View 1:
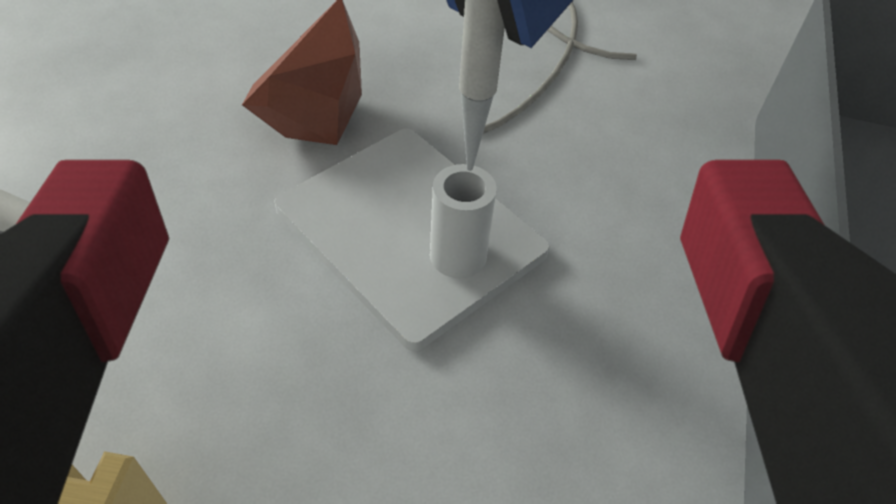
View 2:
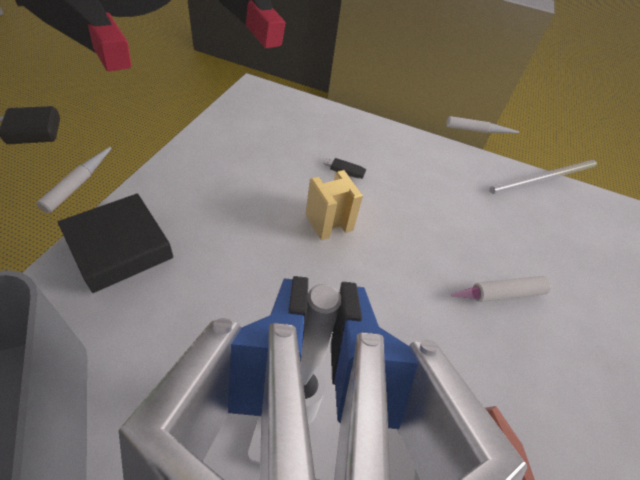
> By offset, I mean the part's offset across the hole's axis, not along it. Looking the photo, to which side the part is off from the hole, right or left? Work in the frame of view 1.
Right
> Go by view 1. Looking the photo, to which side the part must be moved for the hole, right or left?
Left
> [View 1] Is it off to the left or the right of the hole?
right
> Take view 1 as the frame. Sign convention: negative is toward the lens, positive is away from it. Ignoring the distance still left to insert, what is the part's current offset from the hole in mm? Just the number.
1.4
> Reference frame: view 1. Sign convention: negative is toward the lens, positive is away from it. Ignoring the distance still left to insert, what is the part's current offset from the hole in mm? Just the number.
1.4
